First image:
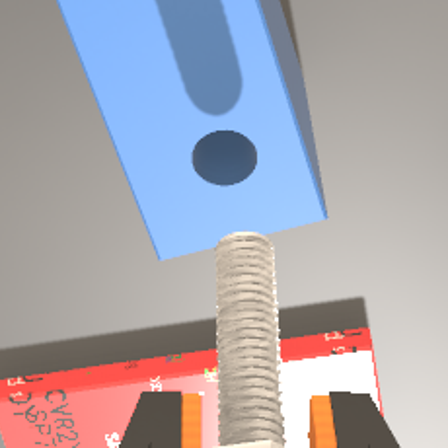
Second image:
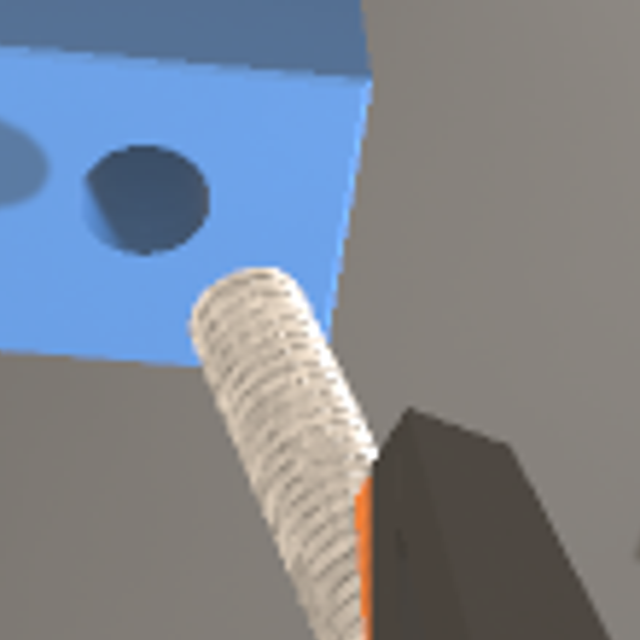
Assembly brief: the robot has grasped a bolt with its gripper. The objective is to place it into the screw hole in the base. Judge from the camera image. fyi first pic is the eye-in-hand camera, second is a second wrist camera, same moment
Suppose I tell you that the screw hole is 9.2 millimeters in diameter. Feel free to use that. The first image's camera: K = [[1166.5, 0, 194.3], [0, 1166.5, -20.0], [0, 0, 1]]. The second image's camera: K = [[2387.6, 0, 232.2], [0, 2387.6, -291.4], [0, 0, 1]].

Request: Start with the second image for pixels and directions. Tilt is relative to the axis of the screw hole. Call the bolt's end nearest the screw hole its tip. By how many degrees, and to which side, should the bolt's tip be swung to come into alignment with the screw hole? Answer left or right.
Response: 16 degrees, right
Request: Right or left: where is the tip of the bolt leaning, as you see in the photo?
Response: left
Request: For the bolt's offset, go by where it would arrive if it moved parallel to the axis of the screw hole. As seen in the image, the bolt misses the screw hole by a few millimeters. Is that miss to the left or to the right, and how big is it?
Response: To the right, 6.7 mm
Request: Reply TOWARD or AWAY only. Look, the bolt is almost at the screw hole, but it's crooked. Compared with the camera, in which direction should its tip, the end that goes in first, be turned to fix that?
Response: AWAY
